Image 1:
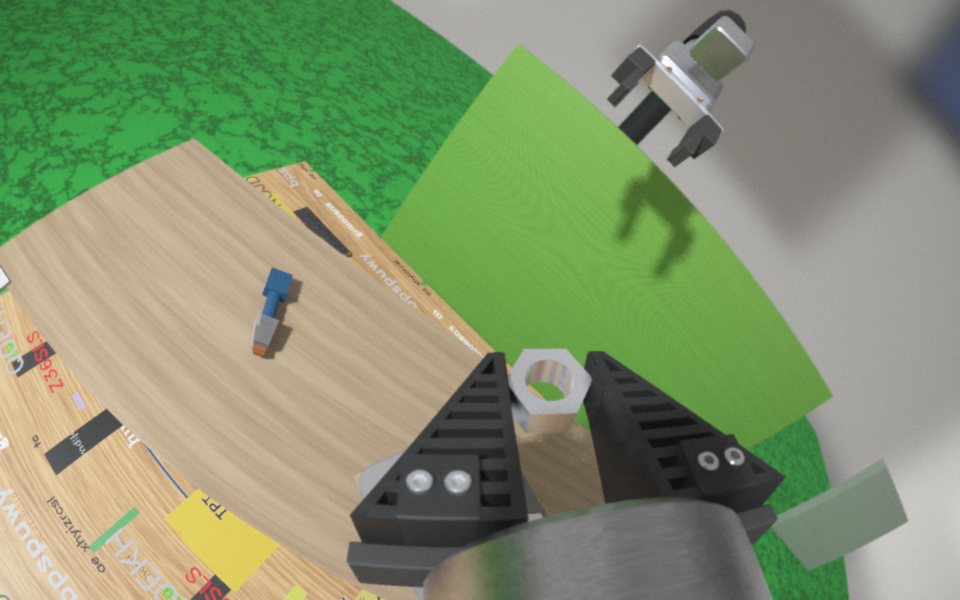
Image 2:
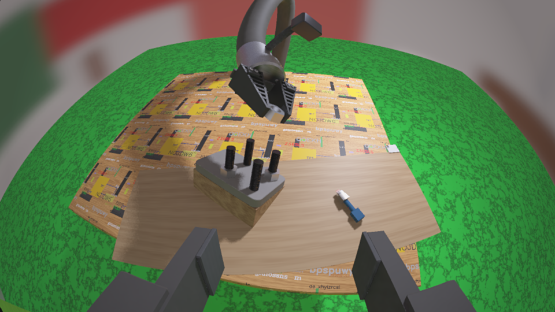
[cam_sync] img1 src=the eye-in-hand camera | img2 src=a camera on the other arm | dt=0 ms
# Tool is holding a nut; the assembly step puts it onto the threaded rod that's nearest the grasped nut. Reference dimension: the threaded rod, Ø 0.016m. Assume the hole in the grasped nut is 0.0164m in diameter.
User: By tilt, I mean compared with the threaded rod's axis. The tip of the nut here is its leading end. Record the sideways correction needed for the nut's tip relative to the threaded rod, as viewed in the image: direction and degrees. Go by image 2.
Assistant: Right, 17°
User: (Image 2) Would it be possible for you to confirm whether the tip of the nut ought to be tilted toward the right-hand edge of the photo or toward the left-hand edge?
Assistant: It ought to be tilted toward the right-hand edge.
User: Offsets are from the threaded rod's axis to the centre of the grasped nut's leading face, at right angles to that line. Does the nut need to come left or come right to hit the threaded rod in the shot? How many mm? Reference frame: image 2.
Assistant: Left, 5 mm
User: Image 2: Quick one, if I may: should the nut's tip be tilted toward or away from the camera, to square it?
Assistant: Toward
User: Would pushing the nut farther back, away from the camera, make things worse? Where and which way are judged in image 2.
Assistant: Yes
